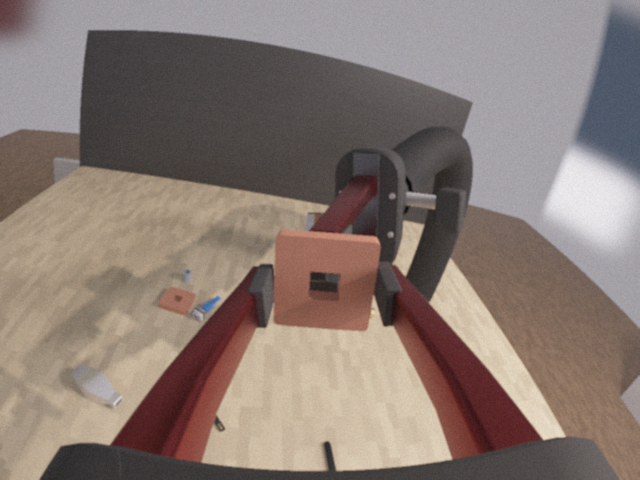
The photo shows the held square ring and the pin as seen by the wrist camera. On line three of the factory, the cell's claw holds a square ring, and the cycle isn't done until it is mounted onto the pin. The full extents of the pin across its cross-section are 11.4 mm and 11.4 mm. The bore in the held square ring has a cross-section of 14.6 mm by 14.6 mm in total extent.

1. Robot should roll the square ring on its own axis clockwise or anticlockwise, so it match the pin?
anticlockwise
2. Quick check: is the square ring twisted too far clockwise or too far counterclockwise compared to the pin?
clockwise
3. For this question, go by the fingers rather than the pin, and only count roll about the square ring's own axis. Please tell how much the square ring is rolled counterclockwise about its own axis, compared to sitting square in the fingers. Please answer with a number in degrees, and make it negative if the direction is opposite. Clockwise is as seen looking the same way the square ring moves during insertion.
-5
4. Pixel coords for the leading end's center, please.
[324, 278]
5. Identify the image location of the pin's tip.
[318, 273]
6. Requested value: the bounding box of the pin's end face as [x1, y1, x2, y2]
[310, 266, 325, 280]
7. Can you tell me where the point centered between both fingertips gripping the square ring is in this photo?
[324, 279]
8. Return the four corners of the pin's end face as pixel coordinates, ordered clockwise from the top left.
[310, 266], [325, 266], [325, 280], [310, 280]
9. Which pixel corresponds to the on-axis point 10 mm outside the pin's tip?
[317, 281]
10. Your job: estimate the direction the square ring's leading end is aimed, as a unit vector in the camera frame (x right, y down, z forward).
[0.01, -0.31, 0.95]
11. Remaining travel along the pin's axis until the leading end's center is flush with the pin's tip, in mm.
6 mm
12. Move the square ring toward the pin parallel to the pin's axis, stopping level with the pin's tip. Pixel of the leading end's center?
[324, 273]
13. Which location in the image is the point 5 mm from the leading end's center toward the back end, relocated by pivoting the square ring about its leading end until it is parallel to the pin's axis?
[324, 282]
